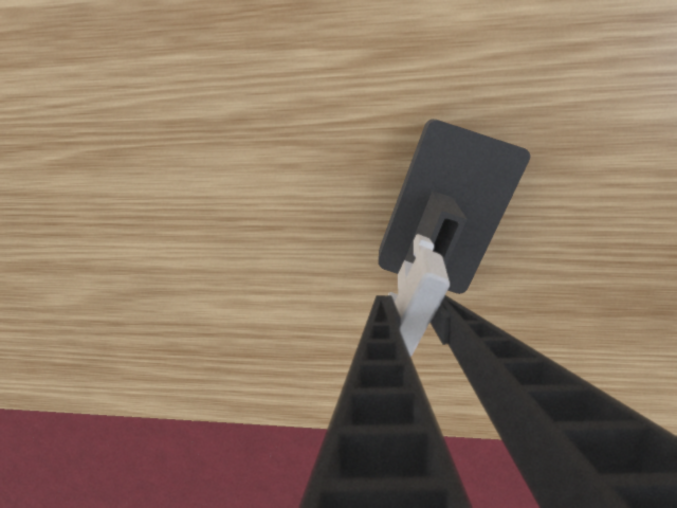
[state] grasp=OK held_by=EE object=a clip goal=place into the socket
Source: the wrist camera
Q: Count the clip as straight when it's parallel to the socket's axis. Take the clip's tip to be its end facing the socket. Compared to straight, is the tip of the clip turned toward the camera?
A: Yes
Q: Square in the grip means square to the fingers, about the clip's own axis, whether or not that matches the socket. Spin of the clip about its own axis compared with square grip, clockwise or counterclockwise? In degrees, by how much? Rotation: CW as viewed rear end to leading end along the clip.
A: 21° clockwise
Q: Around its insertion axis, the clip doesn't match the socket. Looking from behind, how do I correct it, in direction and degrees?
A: Counter-clockwise by 3°
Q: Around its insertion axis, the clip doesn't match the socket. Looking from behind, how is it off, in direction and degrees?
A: Clockwise by 3°
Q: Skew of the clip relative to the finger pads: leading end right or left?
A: right
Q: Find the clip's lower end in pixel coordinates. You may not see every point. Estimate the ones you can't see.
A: (407, 269)
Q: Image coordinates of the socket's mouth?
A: (435, 258)
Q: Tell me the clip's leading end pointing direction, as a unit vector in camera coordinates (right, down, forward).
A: [0.13, -0.38, 0.92]
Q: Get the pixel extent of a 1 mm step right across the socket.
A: 2.2
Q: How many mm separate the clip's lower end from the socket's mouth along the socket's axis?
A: 10.6 mm
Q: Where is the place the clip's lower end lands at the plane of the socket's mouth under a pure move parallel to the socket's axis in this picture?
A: (406, 261)
